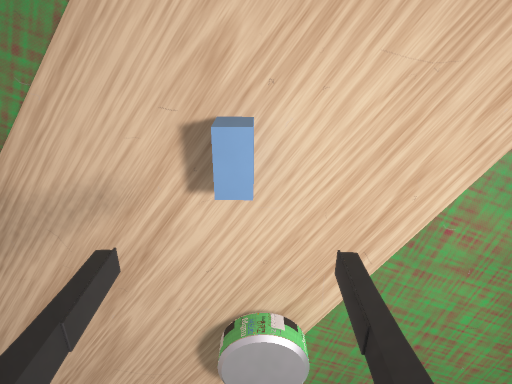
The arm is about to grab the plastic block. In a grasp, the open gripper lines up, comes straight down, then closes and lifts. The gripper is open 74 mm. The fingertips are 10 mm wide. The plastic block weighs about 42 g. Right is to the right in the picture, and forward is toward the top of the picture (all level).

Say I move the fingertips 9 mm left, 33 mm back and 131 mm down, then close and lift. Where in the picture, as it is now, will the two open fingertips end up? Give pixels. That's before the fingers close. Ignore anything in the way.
(182, 192) and (281, 192)

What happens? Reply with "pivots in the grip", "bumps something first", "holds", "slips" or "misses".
holds

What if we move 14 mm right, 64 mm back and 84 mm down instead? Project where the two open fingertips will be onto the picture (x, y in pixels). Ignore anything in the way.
(207, 263) and (320, 264)

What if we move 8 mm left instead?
(94, 259) and (311, 261)

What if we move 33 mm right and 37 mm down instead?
(224, 210) and (391, 212)
